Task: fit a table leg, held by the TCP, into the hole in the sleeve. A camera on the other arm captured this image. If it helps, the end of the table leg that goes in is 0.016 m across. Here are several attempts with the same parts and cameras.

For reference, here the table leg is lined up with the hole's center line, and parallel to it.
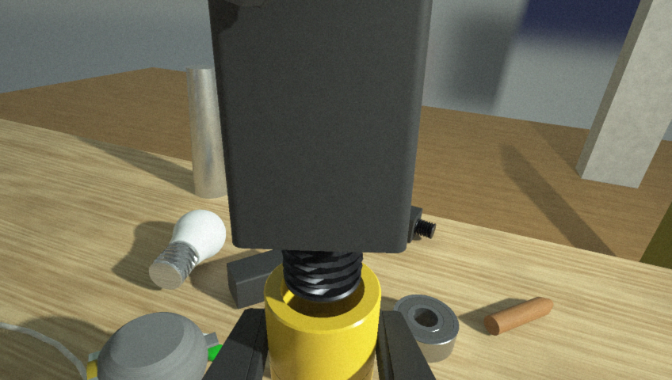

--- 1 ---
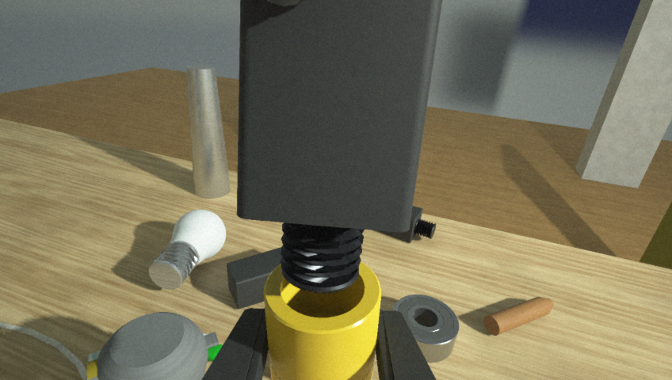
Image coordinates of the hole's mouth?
[322, 285]
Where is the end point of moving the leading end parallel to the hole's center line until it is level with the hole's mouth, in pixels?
[319, 285]

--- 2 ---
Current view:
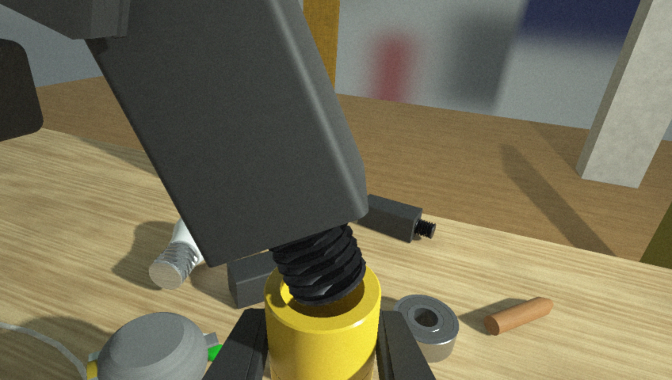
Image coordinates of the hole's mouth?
[322, 285]
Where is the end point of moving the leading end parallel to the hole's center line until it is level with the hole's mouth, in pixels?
[329, 293]

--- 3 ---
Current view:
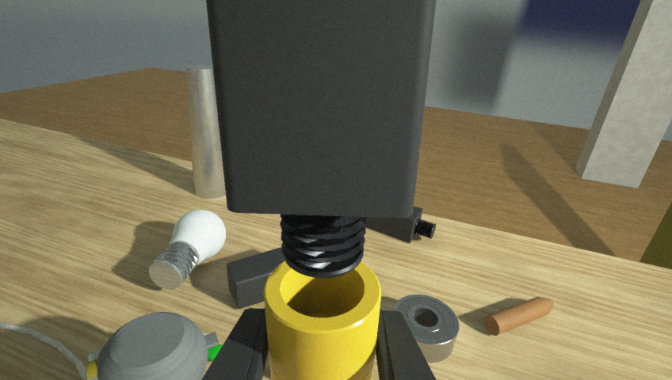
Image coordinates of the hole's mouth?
[322, 285]
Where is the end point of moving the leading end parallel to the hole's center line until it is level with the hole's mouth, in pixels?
[322, 287]

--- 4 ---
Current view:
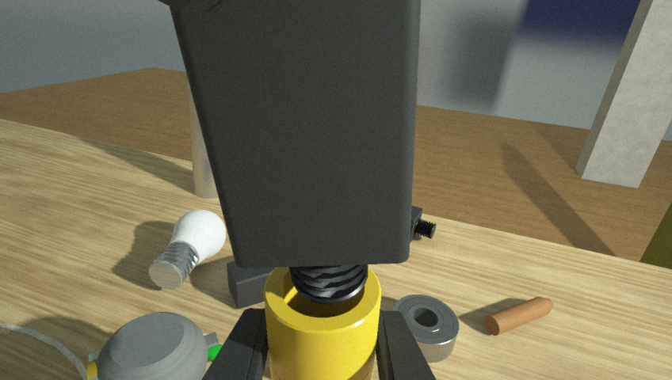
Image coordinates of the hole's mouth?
[322, 285]
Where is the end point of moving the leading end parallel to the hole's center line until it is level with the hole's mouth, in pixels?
[329, 282]
